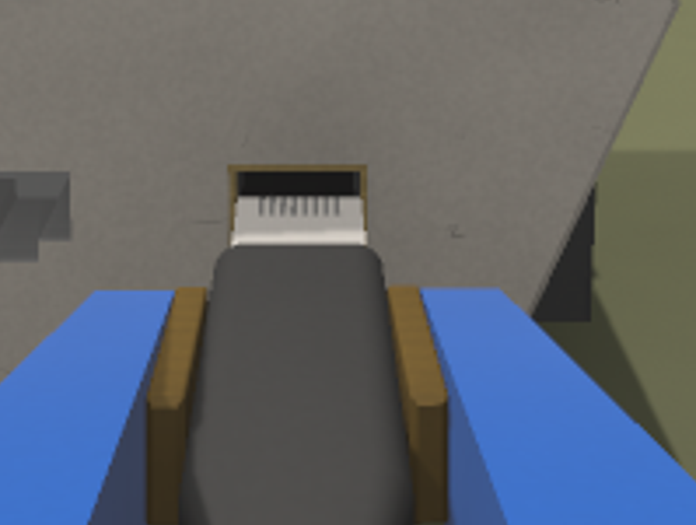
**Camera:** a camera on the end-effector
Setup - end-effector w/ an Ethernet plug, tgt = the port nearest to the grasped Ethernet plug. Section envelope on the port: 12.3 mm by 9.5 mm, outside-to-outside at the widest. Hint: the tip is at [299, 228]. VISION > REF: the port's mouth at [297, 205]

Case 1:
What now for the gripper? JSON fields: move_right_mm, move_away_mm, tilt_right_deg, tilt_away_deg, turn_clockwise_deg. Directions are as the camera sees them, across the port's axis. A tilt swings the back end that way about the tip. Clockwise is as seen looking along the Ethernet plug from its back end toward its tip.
{"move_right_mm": -0.1, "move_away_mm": -0.1, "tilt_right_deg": 0, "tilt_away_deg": 0, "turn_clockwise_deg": 0}
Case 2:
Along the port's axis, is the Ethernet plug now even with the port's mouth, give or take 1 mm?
No
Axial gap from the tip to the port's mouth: 5 mm
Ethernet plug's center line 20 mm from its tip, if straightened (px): [299, 345]
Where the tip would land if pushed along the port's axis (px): [299, 207]
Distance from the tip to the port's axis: 0 mm
